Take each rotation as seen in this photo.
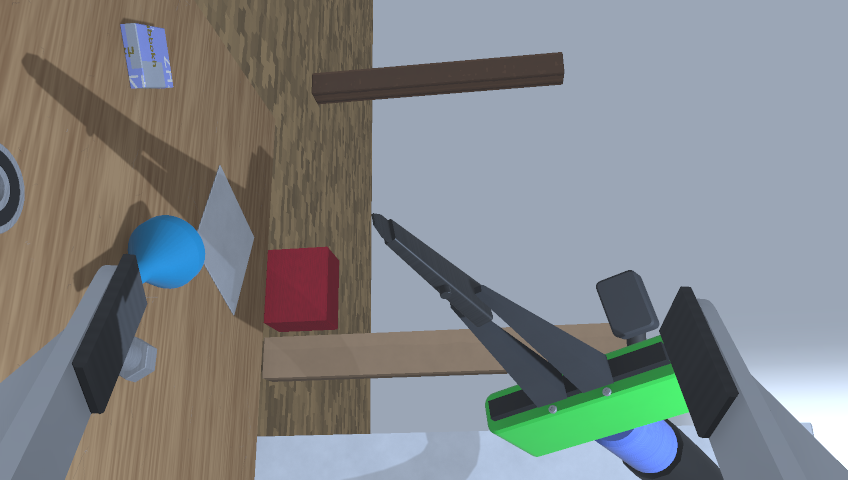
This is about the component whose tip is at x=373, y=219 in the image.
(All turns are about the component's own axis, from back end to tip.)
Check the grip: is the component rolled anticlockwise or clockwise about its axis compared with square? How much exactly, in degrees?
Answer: 7° anticlockwise
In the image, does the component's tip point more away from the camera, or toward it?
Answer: toward
